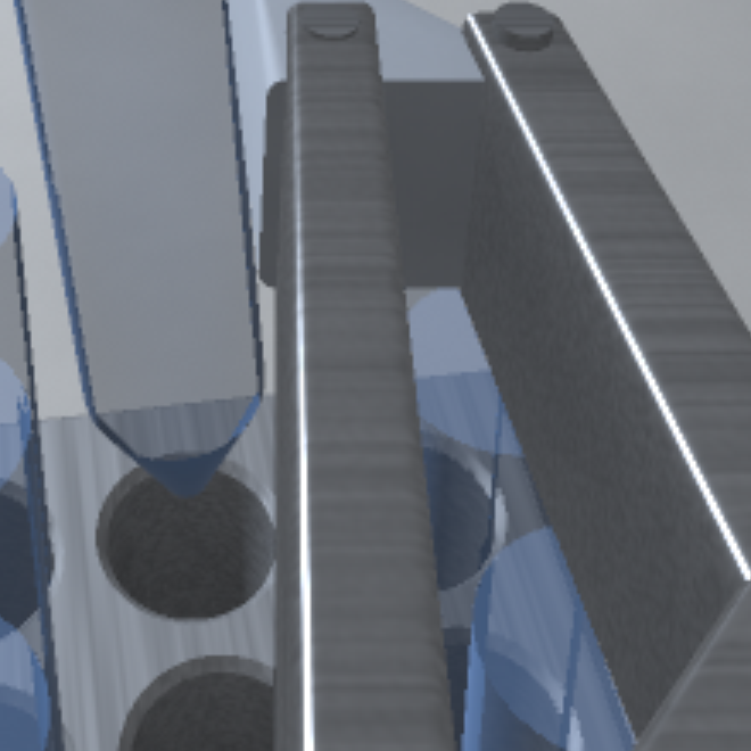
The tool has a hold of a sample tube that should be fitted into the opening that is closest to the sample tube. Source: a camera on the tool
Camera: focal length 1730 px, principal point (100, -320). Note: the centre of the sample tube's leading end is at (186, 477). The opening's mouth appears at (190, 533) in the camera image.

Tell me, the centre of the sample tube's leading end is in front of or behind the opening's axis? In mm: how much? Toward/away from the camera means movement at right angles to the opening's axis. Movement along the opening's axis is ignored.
5.4 mm in front
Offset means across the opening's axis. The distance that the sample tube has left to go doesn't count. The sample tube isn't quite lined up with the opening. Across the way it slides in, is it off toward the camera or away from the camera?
toward
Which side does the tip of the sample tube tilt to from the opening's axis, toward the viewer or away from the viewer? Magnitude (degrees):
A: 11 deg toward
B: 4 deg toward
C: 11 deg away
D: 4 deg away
D
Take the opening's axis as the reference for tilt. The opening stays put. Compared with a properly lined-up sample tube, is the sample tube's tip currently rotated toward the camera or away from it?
The tip is rotated 4° away from the camera.
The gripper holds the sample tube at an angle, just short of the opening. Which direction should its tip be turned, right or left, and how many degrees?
Left, 3 degrees
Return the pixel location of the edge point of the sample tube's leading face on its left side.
(164, 478)
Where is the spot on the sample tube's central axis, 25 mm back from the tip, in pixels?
(170, 355)
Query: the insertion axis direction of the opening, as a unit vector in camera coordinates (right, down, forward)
[0.05, 0.88, 0.46]
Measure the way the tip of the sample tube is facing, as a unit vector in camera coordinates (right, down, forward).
[0.11, 0.85, 0.52]
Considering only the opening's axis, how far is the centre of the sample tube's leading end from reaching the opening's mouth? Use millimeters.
18.8 mm
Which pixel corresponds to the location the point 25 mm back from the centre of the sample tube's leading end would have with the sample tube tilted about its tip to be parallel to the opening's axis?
(180, 343)
